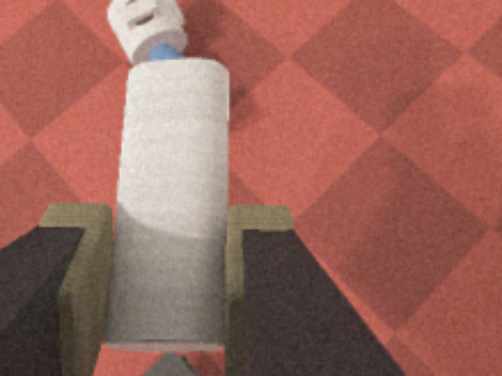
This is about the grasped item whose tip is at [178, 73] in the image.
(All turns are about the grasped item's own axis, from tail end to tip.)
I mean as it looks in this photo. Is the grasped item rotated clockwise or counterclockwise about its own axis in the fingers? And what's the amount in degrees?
Counterclockwise, 12 deg
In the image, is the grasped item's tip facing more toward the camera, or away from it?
Away
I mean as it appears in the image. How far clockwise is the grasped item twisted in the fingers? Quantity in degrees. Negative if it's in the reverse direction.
-12
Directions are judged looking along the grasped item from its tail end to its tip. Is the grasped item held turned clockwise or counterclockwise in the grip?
Counterclockwise
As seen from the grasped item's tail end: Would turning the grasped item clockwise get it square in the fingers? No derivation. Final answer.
Yes
